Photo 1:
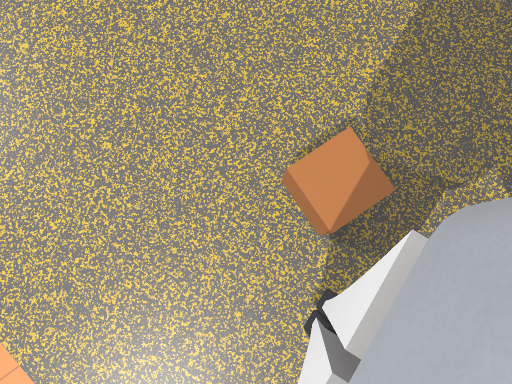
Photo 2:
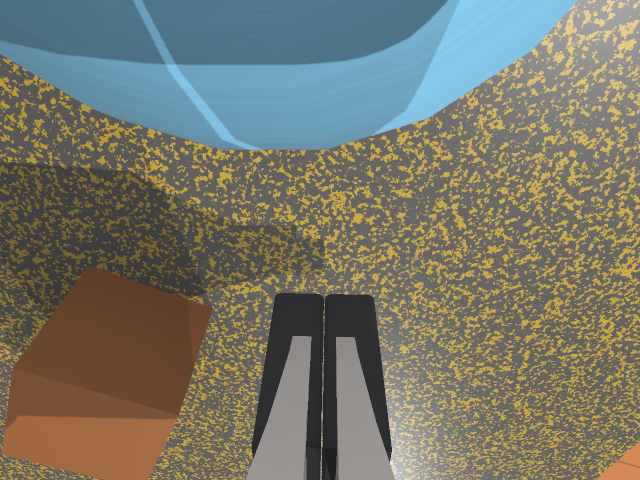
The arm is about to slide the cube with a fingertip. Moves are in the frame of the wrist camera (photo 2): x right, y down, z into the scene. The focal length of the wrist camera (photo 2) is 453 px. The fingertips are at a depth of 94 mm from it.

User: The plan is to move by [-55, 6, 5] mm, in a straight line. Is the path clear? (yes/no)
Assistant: no

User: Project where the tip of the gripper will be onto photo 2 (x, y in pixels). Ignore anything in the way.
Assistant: [71, 335]

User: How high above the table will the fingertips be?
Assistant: 19 mm
